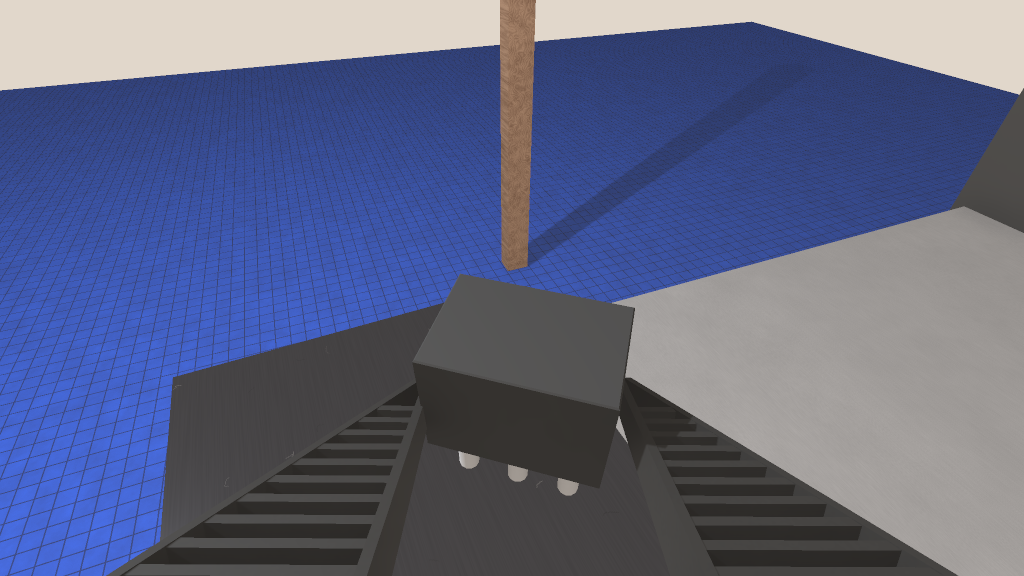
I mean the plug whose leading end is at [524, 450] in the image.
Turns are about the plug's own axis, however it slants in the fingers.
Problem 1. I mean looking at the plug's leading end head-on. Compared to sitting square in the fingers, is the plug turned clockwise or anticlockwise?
Anticlockwise
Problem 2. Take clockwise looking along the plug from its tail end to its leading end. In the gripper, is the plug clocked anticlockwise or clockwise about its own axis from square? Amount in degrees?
Clockwise, 16 degrees
